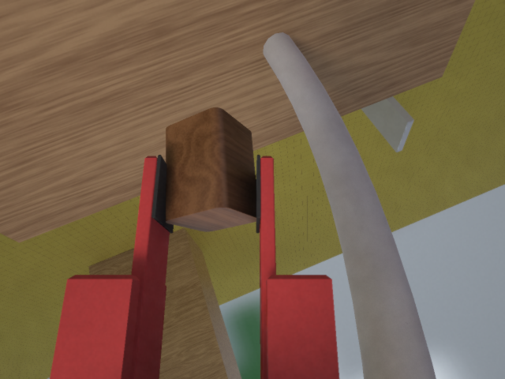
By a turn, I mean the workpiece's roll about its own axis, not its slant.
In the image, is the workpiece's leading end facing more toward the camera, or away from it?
Away
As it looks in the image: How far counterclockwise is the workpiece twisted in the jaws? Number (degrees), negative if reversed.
30
